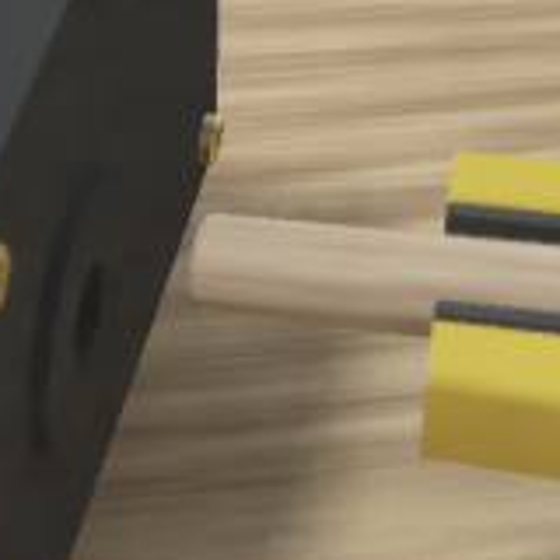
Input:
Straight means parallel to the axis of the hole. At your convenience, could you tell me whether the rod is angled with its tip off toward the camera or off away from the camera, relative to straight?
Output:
Away

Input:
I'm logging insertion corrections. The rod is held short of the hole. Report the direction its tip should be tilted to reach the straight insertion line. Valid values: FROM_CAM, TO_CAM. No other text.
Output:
TO_CAM

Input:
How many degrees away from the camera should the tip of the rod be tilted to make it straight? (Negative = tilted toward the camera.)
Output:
-9°

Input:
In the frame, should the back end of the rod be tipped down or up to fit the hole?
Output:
down

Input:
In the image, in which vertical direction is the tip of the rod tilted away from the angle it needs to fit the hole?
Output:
Down

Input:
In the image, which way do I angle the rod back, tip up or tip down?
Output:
Tip up

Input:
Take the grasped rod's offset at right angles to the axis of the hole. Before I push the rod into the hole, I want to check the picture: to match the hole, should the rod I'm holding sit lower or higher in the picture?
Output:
lower
